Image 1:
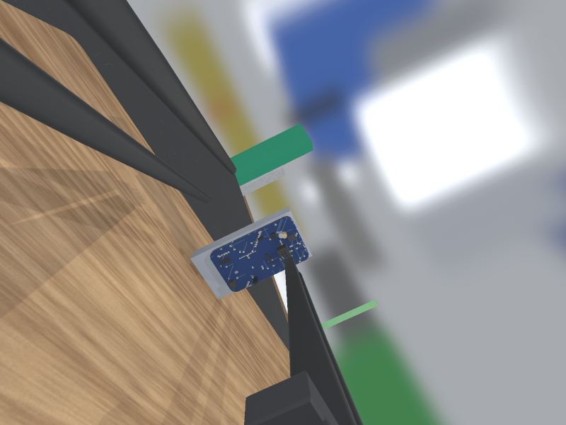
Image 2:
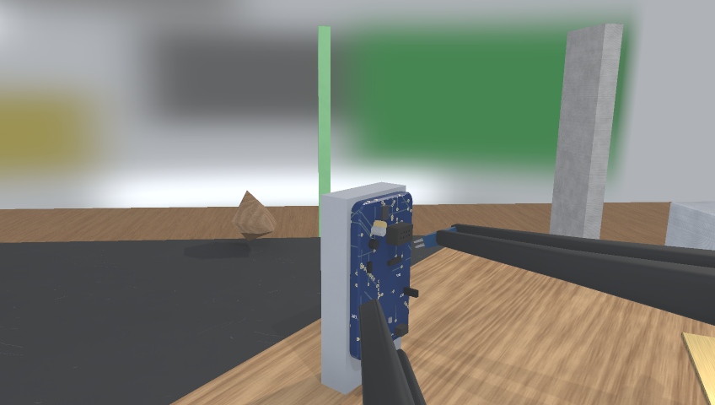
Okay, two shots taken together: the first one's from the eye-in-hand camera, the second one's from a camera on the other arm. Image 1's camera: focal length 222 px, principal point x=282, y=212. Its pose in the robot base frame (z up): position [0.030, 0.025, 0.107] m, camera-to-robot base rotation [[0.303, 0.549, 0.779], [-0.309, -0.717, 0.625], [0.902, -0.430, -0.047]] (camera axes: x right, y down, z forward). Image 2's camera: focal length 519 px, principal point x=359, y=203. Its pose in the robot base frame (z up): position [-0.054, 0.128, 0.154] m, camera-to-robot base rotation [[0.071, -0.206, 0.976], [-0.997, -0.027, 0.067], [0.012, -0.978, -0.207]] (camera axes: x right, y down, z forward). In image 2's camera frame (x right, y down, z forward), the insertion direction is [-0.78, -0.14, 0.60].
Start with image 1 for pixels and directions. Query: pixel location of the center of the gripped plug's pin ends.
x=282, y=261

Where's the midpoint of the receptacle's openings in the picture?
x=284, y=255

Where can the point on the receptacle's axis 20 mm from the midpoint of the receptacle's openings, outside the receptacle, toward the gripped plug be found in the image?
x=287, y=266

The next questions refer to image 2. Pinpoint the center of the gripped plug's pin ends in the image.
x=418, y=243

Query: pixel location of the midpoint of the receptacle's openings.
x=405, y=234

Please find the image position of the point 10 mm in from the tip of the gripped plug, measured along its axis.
x=435, y=238

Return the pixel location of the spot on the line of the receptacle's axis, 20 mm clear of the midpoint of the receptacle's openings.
x=439, y=241

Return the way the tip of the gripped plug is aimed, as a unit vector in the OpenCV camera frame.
[-0.76, 0.26, 0.59]

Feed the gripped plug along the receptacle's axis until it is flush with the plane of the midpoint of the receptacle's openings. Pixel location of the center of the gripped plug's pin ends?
x=405, y=240

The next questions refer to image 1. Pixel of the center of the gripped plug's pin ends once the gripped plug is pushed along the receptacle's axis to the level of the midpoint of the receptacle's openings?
x=282, y=256

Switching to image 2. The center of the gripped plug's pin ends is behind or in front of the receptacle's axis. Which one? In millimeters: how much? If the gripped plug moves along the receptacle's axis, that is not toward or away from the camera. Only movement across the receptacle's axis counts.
1 mm behind

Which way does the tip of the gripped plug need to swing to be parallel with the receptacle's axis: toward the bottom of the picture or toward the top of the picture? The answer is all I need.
up

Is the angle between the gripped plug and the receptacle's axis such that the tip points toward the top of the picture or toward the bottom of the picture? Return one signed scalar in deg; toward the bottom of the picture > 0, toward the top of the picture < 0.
23

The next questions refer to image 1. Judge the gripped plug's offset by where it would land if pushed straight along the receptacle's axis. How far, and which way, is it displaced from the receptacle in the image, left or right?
3 mm left

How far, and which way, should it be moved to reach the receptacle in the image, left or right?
3 mm right

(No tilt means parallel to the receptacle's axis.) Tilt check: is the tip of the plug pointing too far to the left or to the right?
left

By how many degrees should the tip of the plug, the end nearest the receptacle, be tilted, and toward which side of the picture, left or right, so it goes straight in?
23° to the right
